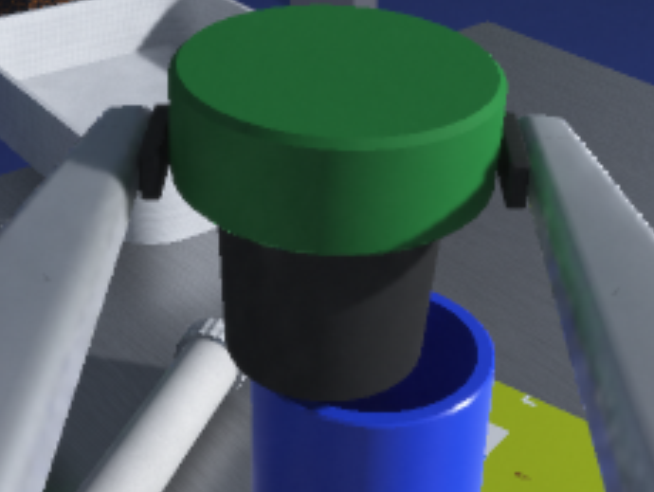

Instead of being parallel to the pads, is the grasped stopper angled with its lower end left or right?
Left
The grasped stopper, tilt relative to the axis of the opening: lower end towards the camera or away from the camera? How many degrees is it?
Away, 1.0°
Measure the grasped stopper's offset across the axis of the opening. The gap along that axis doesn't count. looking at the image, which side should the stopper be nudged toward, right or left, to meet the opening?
right
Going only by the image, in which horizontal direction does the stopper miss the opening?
Leftward
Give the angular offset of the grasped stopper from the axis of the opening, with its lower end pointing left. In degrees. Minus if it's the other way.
1.3
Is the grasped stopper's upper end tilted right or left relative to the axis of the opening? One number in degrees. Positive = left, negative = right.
-1.3
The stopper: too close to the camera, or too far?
Too close
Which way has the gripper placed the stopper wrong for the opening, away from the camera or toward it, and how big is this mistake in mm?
Toward the camera, 3 mm.
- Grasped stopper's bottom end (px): [323, 337]
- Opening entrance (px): [372, 345]
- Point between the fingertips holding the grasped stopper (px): [334, 128]
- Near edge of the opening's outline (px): [372, 412]
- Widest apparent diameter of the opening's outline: 209 px
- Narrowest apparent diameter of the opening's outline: 125 px
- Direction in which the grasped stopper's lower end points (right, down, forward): [-0.05, 0.87, 0.49]
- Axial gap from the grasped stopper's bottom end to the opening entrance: 3 mm
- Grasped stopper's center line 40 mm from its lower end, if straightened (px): [330, 79]
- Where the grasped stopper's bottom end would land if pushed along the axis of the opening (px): [323, 354]
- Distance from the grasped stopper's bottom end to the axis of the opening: 8 mm
